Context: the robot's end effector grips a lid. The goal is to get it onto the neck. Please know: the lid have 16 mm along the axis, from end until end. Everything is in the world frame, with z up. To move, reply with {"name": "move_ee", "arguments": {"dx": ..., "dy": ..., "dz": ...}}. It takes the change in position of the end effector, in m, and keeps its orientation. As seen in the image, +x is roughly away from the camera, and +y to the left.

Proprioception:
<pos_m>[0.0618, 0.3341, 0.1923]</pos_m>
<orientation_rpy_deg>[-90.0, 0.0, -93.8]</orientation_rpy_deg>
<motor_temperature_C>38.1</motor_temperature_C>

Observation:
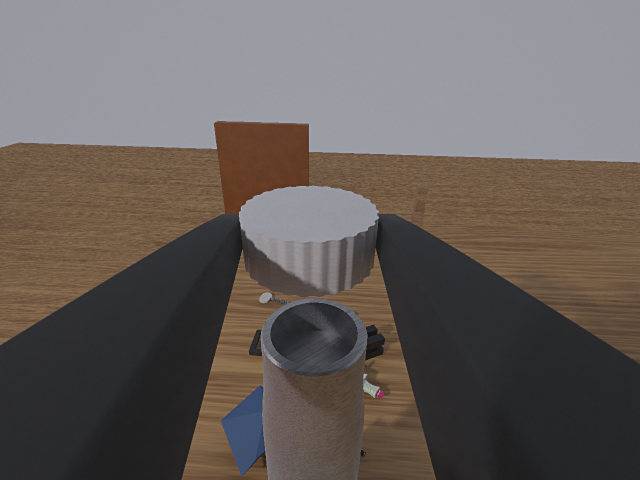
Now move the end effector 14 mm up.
{"name": "move_ee", "arguments": {"dx": 0.0000, "dy": 0.0000, "dz": 0.0140}}
